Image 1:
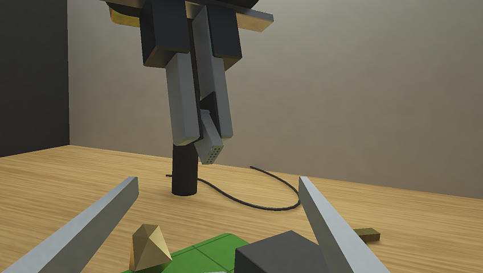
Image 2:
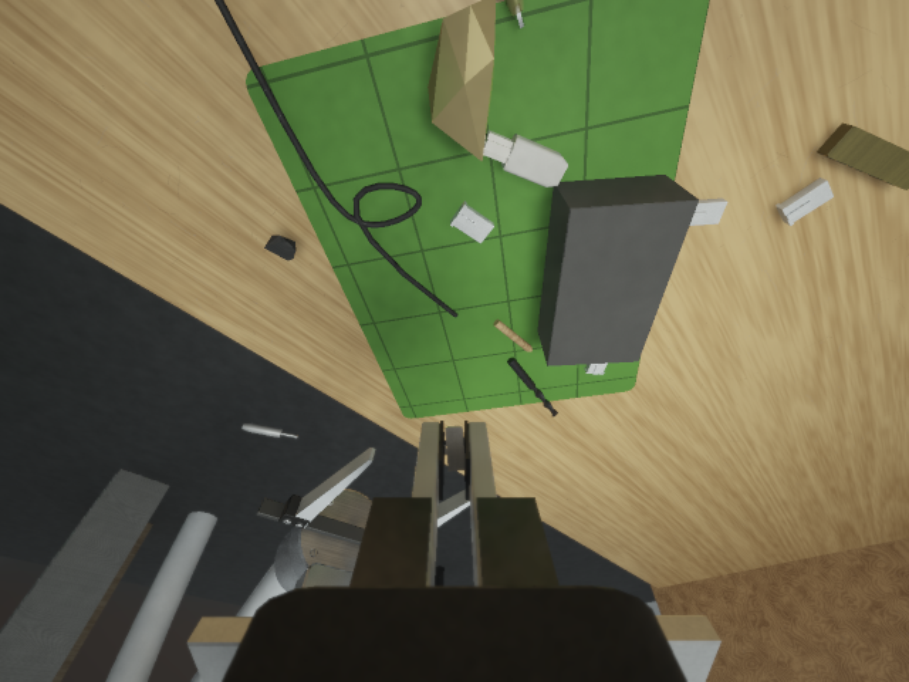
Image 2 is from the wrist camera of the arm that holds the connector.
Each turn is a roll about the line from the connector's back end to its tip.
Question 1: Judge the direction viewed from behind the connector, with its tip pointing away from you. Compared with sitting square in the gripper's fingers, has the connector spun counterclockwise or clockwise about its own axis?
counterclockwise
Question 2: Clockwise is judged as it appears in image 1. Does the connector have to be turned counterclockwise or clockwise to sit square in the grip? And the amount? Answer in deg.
5° counterclockwise
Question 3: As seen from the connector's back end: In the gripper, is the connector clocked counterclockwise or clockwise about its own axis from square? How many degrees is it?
5° counterclockwise
